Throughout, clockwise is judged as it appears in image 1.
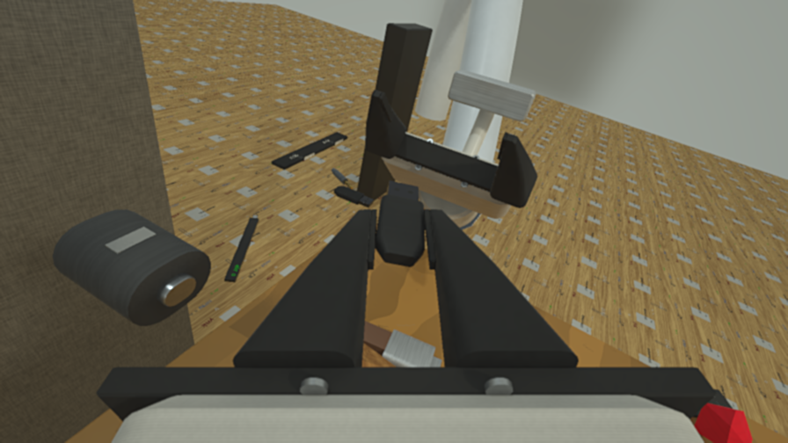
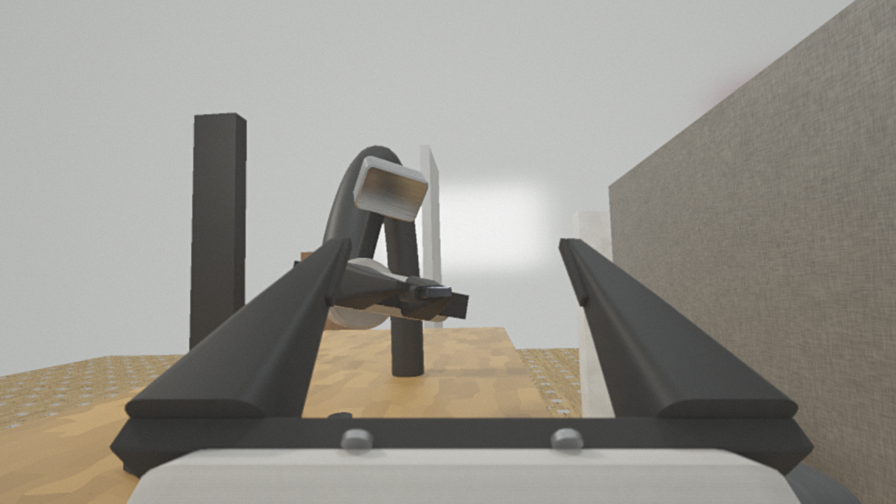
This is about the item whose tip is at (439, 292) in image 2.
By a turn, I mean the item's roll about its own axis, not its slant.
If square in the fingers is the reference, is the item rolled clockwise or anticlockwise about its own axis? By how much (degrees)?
12° clockwise
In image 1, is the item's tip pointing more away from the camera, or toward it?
away
